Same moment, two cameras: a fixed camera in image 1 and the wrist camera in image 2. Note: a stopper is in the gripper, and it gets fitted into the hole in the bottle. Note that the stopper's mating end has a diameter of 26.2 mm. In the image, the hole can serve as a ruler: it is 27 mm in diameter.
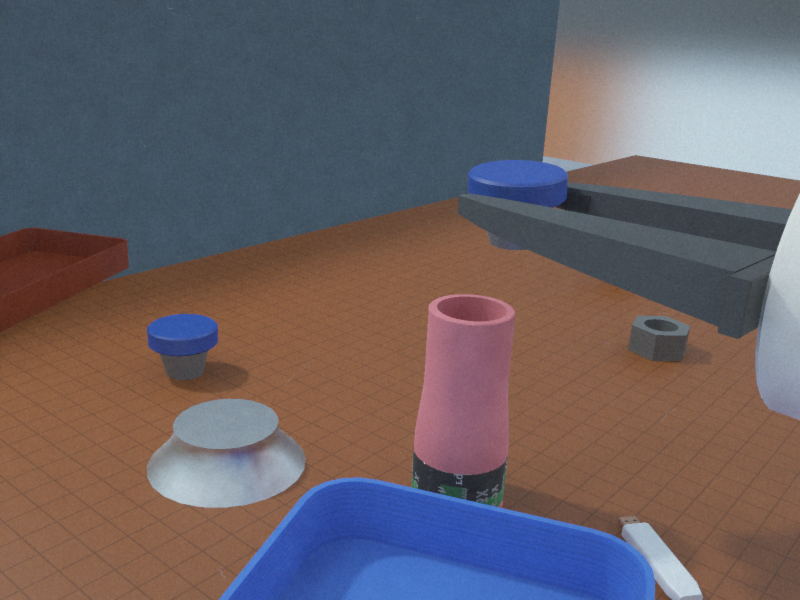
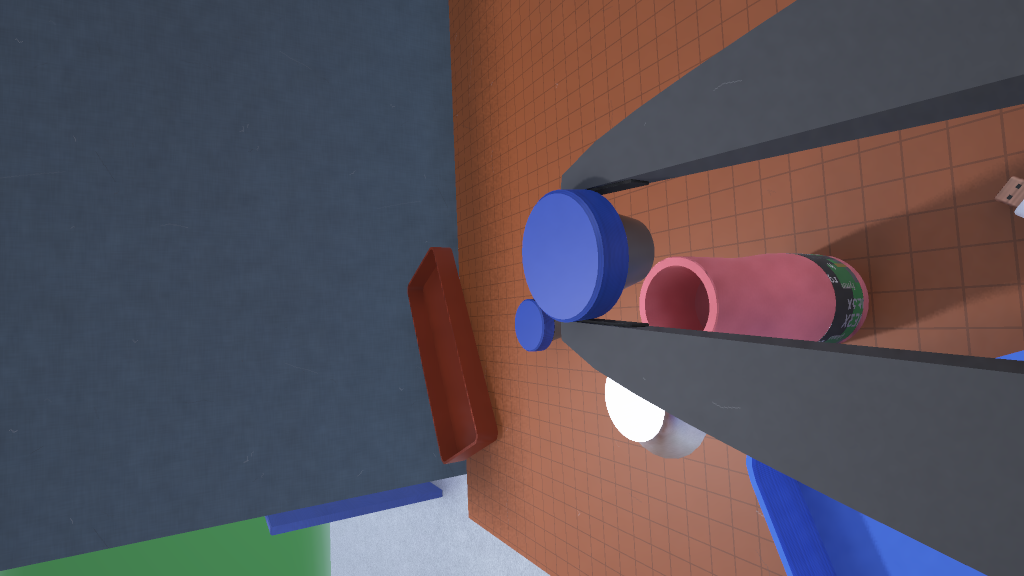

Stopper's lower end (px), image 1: (514, 241)
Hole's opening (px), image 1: (472, 308)
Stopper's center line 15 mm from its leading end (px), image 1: (516, 203)
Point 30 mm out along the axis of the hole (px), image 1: (478, 232)
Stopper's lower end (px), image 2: (629, 251)
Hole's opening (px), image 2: (674, 305)
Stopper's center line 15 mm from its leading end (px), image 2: (591, 254)
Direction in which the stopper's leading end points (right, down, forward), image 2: [0.86, -0.10, 0.49]
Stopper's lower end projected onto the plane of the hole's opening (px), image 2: (685, 253)
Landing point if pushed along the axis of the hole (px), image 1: (508, 302)

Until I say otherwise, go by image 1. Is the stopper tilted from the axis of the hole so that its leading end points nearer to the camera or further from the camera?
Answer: Further

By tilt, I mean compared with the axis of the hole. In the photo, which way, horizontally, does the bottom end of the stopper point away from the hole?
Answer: Right

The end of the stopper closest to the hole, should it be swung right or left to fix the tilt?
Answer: It should be swung left.

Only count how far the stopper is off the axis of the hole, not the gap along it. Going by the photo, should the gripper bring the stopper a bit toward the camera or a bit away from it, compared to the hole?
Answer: A bit toward the camera, 11.2 mm.

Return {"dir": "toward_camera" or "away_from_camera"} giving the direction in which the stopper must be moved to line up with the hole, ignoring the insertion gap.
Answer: {"dir": "toward_camera"}

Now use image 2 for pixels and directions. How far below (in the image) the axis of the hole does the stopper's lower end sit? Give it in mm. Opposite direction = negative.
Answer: -17.4

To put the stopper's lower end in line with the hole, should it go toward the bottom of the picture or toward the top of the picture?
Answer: Down

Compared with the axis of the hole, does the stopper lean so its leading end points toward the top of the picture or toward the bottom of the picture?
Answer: Up

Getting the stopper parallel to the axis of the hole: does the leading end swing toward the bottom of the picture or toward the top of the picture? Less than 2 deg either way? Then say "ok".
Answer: Down
